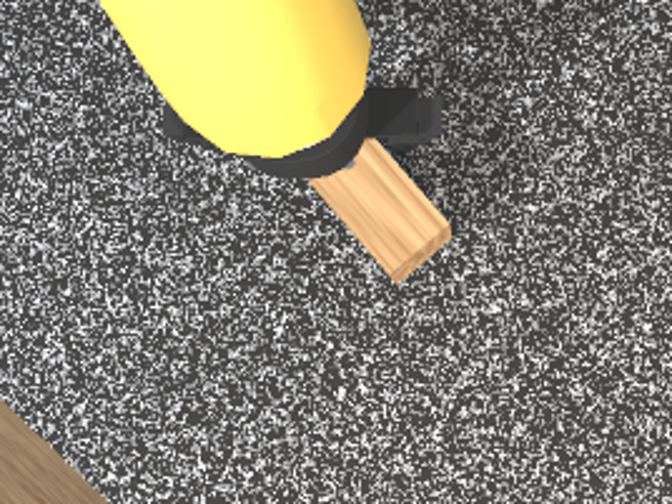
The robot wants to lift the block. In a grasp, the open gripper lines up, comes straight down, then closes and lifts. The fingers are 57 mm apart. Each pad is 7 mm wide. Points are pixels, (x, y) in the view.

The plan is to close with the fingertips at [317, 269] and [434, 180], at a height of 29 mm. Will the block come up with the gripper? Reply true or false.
true
